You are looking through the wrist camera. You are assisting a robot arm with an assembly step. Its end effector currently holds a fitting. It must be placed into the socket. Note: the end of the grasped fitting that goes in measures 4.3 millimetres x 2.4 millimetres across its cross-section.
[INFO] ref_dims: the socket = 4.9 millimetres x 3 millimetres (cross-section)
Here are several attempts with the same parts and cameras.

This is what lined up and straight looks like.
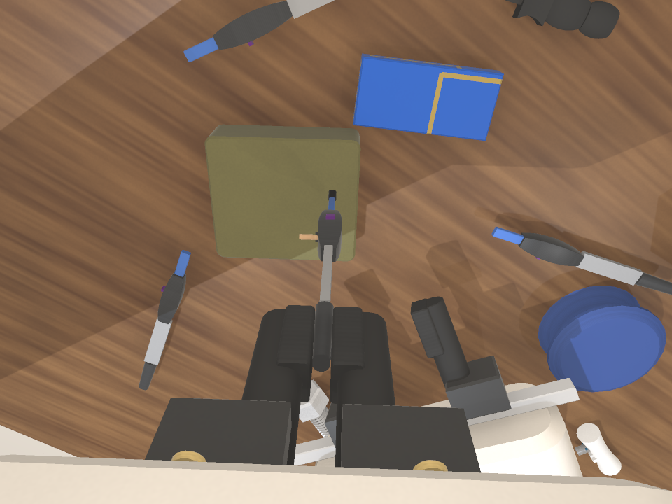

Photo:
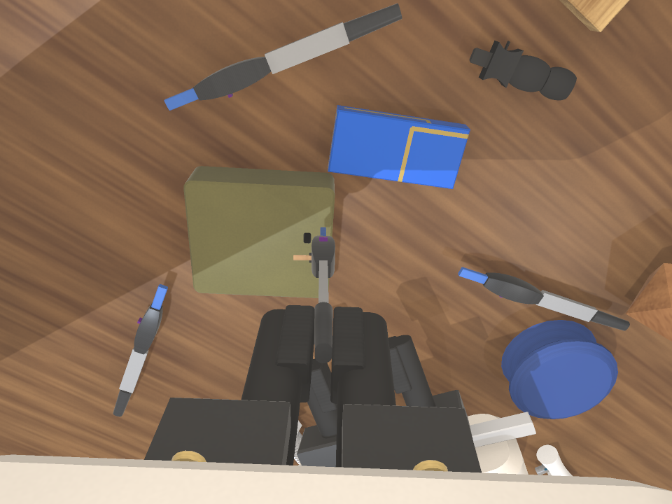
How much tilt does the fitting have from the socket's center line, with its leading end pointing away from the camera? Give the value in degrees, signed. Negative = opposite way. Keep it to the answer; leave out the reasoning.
10

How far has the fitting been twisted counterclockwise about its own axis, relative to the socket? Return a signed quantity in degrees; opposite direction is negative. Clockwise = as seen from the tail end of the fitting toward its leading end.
2

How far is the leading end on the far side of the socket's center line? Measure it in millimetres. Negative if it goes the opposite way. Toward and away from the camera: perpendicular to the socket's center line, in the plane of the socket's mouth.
-6
